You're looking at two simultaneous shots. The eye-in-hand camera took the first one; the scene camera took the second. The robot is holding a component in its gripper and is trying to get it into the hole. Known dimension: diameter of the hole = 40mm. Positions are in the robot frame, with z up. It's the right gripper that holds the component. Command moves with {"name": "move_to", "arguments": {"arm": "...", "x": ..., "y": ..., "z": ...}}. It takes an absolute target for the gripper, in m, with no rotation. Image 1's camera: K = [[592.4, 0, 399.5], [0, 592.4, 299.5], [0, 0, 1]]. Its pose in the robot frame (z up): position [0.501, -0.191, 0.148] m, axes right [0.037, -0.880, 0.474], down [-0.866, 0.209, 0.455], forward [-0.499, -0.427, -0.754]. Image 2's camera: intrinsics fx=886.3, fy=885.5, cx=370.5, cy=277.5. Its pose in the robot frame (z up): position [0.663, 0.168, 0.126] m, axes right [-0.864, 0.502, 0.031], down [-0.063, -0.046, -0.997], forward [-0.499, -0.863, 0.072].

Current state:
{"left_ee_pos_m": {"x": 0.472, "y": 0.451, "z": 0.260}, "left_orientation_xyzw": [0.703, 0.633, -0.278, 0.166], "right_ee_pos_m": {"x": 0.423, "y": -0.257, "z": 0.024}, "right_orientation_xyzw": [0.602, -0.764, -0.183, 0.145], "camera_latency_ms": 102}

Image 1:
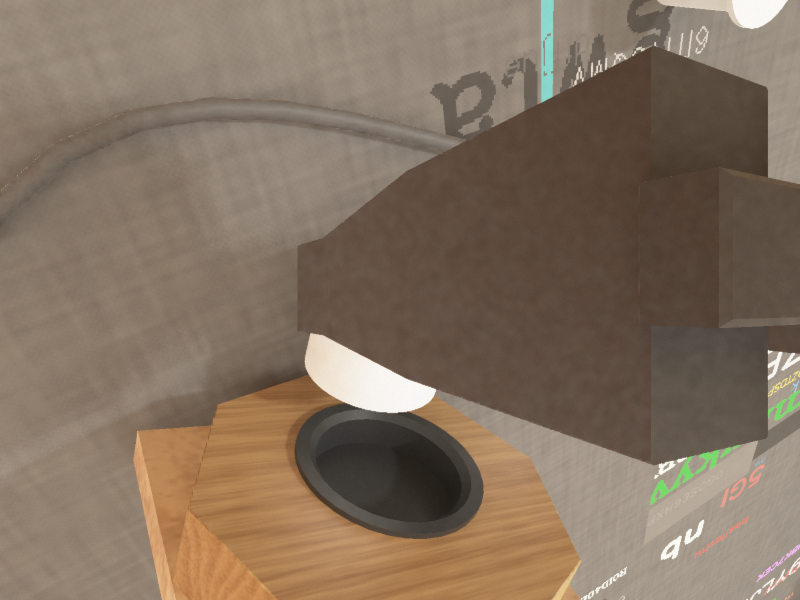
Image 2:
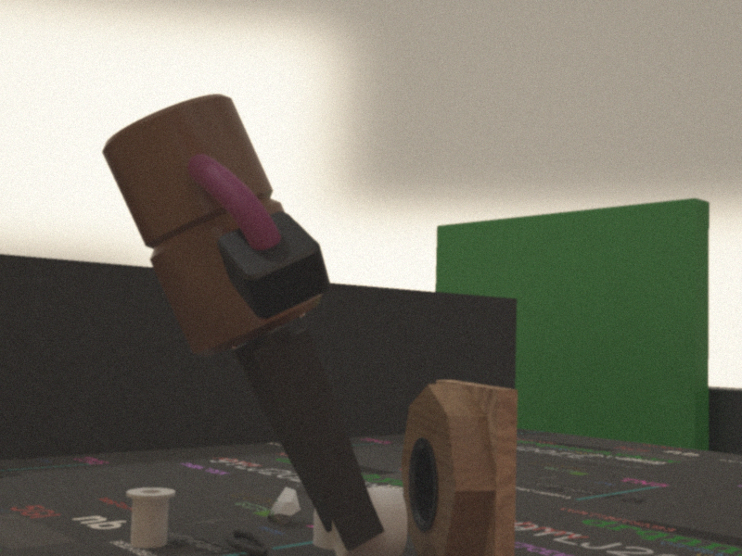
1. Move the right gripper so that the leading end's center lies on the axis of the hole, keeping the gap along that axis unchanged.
{"name": "move_to", "arguments": {"arm": "right", "x": 0.423, "y": -0.257, "z": 0.045}}

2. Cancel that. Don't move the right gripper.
{"name": "move_to", "arguments": {"arm": "right", "x": 0.423, "y": -0.257, "z": 0.024}}
